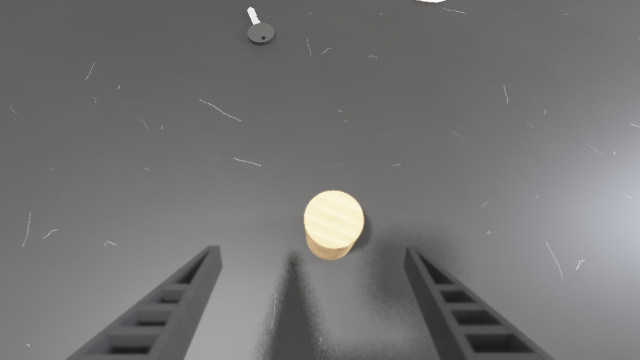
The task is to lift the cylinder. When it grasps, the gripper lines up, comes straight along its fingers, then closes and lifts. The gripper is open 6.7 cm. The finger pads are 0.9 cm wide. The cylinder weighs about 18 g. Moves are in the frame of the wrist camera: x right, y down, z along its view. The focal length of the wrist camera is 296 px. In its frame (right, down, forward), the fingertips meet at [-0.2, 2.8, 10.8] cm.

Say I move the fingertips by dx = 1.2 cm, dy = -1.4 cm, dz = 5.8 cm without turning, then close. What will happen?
It's held firmly, and lifts cleanly.

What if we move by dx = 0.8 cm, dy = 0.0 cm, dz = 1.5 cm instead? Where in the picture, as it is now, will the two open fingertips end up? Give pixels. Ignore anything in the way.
[251, 247] and [413, 247]

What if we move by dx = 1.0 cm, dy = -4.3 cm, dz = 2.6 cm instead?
[262, 147] and [410, 148]
